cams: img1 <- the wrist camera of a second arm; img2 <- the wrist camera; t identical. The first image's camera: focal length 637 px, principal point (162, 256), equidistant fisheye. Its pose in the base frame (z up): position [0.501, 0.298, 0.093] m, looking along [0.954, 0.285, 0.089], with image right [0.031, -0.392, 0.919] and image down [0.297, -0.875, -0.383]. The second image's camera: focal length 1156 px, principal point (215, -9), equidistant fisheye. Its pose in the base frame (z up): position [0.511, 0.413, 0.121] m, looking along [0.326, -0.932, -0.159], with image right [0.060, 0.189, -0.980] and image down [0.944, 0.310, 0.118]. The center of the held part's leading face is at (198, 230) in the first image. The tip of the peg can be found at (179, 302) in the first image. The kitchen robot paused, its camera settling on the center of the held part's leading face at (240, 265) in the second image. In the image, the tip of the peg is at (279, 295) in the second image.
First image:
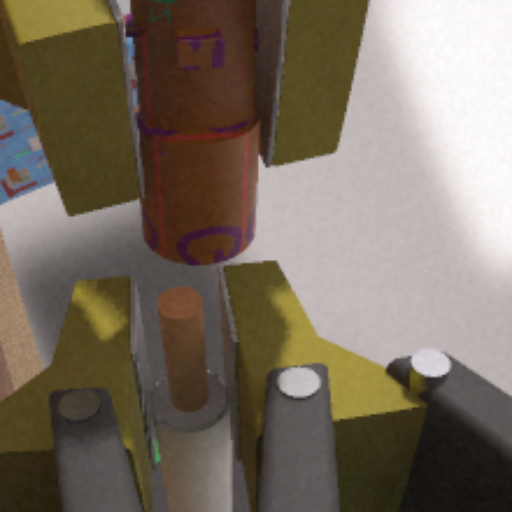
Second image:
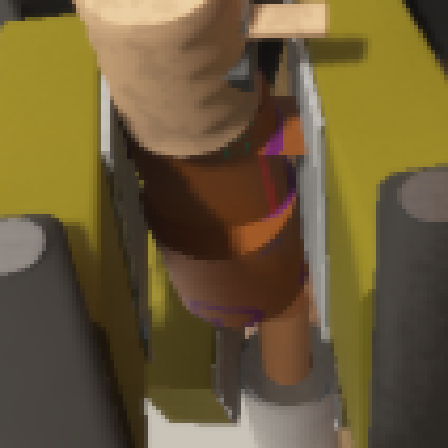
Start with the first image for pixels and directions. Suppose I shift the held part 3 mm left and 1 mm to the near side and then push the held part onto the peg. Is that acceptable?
No. Tilt the held part's tail end 3° left, pivoting on its leading end. Then make that move, and slide it straight on.
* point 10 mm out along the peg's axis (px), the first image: (173, 242)
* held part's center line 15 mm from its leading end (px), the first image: (196, 117)
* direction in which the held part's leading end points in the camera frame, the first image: [0.05, 0.76, 0.64]
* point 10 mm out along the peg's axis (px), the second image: (274, 254)
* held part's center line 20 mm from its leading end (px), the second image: (210, 164)
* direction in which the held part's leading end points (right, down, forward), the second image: [0.14, 0.62, 0.78]
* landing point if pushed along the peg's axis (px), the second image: (248, 307)
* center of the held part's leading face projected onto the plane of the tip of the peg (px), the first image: (203, 292)
